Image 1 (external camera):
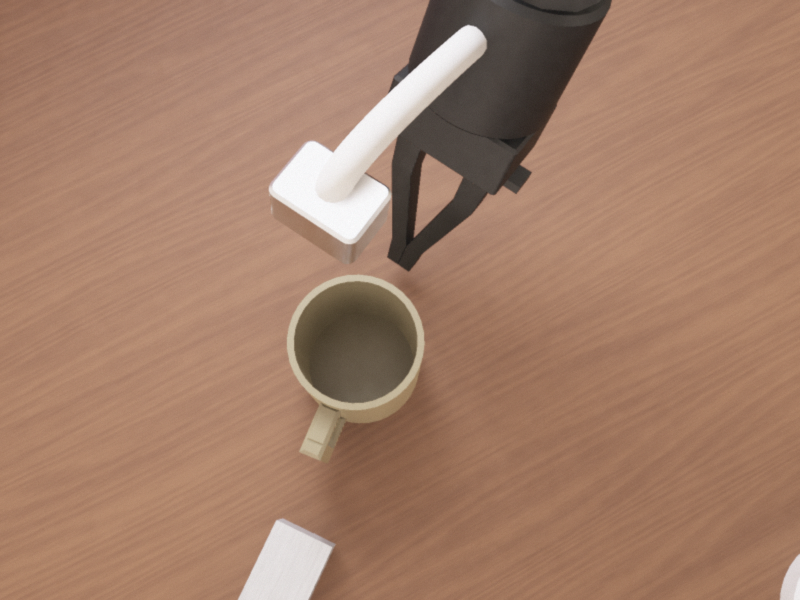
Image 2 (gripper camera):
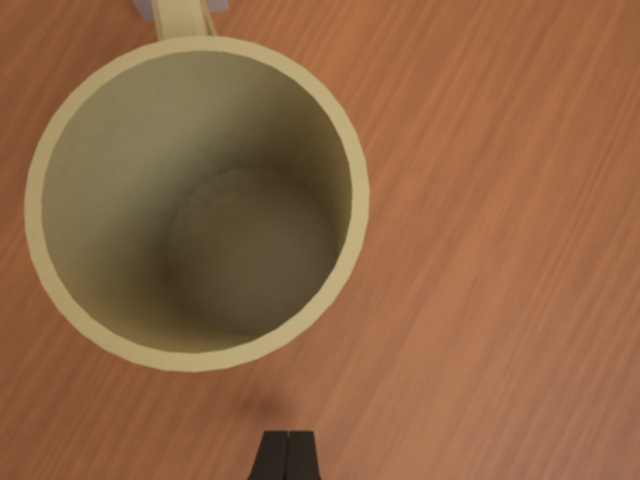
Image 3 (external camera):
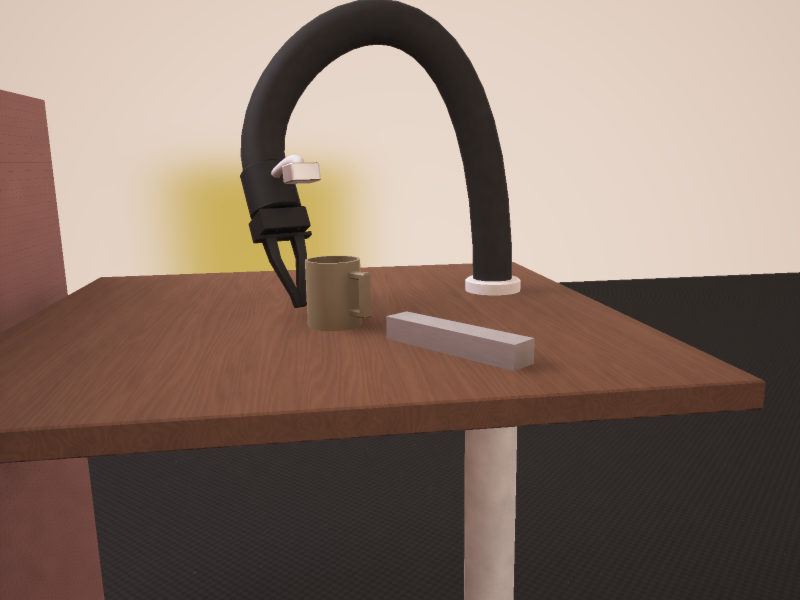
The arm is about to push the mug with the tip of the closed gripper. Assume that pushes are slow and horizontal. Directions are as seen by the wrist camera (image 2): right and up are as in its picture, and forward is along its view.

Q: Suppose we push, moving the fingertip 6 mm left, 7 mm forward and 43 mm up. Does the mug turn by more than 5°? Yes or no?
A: No
